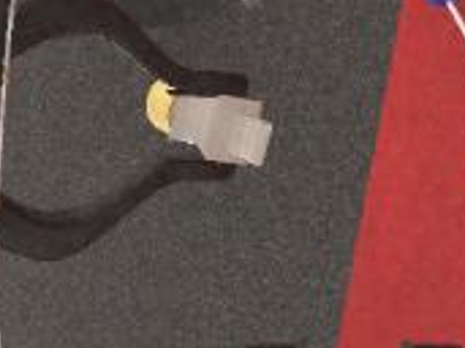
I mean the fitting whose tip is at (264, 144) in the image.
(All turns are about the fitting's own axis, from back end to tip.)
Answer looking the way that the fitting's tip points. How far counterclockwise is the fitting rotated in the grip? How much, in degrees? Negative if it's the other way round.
7
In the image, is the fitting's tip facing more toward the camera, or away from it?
Toward
